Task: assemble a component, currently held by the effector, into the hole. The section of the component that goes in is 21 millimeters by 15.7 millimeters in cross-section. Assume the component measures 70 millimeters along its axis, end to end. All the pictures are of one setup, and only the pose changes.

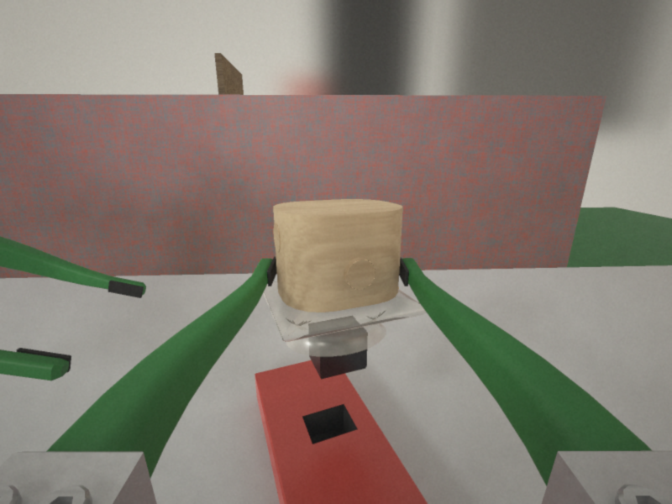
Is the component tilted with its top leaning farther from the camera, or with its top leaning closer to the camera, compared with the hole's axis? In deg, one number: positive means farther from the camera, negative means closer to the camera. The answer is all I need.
2
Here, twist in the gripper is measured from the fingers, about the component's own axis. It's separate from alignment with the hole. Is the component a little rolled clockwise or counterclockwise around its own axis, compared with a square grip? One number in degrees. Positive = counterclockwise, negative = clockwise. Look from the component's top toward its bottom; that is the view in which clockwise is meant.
20
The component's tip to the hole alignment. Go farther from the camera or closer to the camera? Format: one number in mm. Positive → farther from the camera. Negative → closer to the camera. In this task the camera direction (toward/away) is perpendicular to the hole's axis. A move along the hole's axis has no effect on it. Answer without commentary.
-3.2
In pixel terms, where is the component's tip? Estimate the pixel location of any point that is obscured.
(337, 363)
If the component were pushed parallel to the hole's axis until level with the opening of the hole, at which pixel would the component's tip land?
(337, 417)

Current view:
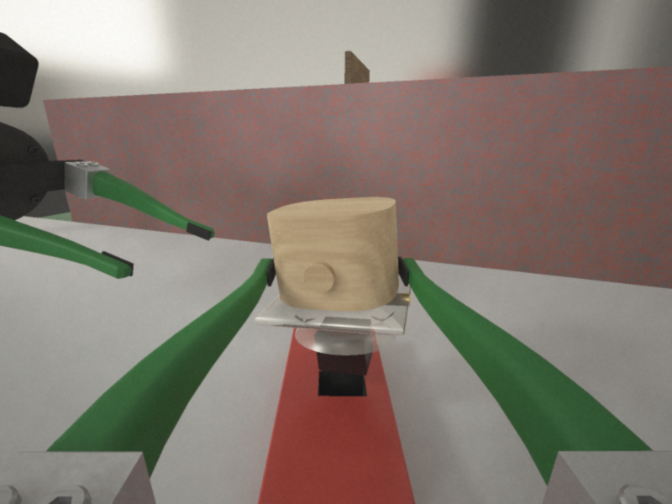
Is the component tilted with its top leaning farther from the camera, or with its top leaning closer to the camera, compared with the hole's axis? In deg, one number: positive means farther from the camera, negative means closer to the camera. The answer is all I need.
1
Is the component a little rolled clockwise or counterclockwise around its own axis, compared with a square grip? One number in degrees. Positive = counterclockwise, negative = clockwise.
-17
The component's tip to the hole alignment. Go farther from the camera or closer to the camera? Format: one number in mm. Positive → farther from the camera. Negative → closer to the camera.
-0.2
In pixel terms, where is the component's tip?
(346, 362)
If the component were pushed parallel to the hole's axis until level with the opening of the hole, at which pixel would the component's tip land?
(346, 382)

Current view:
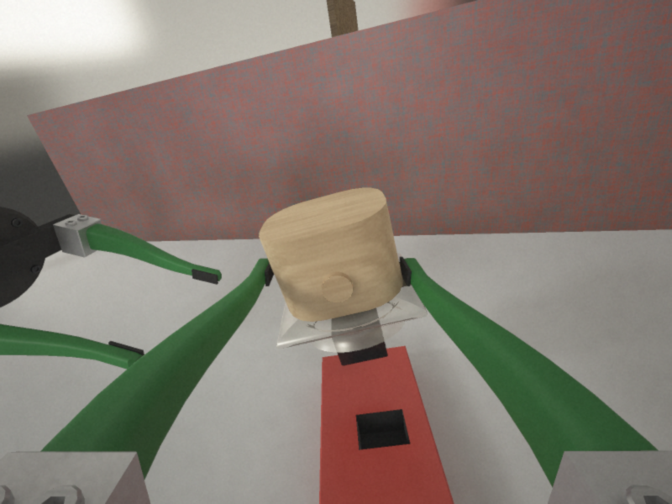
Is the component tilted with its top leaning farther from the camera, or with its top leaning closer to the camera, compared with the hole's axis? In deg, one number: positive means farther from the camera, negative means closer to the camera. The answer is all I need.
0
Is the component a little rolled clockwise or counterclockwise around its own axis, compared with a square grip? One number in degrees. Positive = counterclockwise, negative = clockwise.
1
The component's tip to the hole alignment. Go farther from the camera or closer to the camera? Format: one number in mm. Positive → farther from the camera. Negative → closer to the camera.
-22.4
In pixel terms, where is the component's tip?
(363, 349)
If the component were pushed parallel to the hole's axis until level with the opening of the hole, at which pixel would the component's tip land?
(369, 386)

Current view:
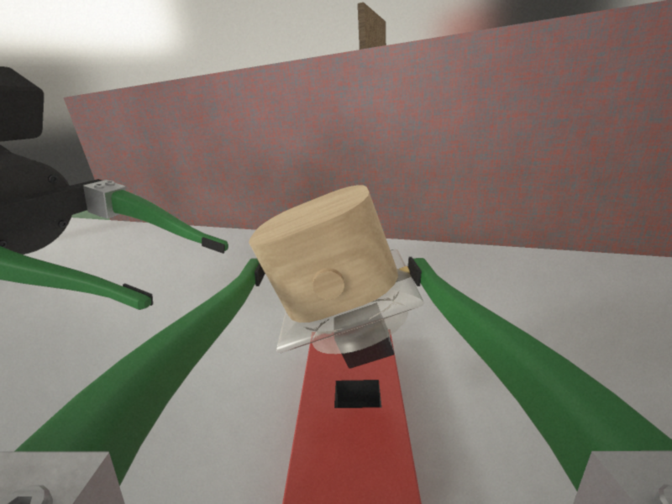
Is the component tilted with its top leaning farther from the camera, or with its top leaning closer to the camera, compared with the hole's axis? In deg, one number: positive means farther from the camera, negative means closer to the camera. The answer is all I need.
0
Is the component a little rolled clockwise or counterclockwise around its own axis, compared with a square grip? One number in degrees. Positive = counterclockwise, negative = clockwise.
0
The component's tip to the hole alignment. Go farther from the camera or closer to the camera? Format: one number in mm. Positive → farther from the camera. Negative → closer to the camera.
-3.9
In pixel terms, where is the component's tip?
(370, 350)
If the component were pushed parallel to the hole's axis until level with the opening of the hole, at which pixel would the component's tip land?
(371, 386)

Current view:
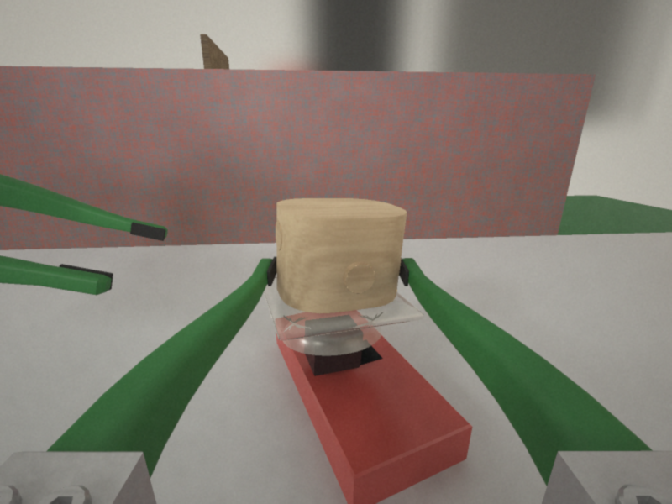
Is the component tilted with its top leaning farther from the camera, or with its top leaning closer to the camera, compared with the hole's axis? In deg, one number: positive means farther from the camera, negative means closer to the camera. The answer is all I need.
1
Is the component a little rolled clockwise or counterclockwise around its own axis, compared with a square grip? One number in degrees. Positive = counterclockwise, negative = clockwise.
19
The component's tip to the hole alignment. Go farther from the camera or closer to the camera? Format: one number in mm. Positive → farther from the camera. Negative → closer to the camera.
9.5
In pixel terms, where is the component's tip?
(331, 361)
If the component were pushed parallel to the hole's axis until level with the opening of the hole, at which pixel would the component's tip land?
(331, 367)

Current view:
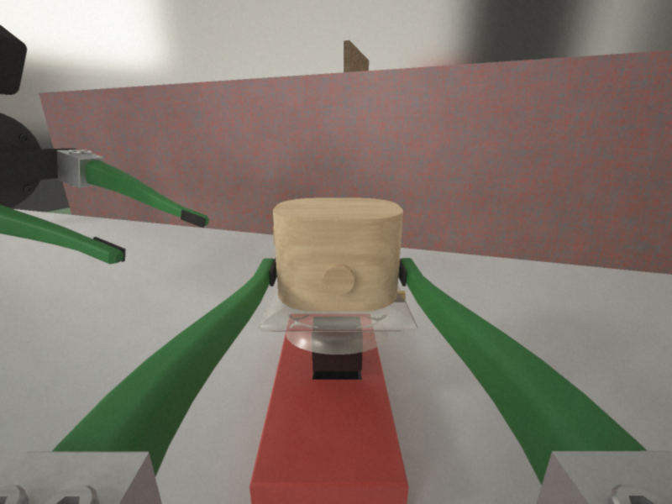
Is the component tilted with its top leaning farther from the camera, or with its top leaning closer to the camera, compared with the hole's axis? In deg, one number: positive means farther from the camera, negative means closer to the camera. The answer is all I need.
0
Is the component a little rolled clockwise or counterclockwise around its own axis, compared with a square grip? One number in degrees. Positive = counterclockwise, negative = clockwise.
0
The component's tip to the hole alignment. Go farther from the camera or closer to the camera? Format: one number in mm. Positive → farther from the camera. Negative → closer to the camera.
0.0
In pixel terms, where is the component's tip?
(336, 359)
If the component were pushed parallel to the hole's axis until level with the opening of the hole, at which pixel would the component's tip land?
(336, 367)
